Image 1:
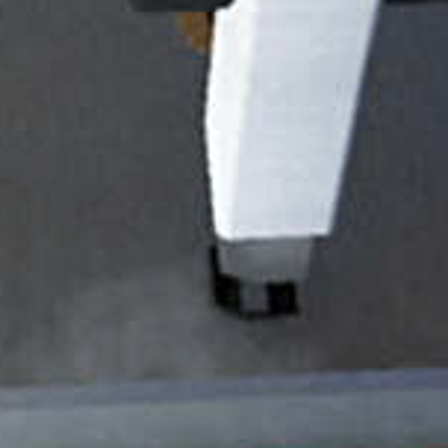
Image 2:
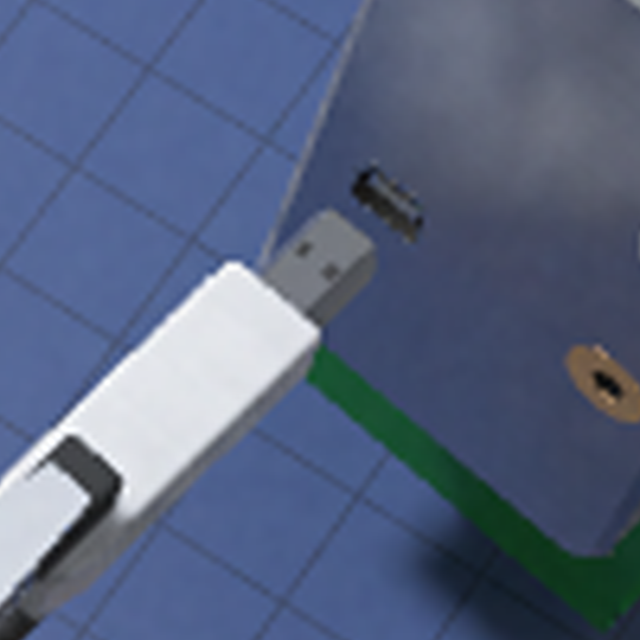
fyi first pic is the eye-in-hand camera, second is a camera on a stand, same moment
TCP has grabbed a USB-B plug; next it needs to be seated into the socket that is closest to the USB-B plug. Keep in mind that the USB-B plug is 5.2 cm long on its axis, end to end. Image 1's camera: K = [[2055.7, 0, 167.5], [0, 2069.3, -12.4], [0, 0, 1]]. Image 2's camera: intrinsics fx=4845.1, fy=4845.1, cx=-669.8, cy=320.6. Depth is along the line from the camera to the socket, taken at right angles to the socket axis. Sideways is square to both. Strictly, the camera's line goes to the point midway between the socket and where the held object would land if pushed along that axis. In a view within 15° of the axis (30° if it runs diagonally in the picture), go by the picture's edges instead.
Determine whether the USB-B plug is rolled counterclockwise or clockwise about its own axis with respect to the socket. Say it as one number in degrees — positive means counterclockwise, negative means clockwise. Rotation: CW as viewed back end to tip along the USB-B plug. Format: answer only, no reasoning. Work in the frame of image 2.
0

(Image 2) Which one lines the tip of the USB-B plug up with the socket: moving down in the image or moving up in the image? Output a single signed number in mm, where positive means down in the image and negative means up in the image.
0
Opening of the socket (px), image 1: (253, 274)
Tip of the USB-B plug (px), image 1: (259, 242)
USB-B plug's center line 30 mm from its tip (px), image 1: (287, 56)
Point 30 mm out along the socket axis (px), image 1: (281, 99)
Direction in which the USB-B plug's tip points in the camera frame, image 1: [-0.04, 0.58, 0.82]
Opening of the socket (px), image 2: (389, 202)
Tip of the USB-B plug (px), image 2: (347, 240)
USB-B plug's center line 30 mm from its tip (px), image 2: (152, 429)
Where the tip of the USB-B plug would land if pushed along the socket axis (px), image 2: (387, 201)
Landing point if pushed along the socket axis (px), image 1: (253, 276)
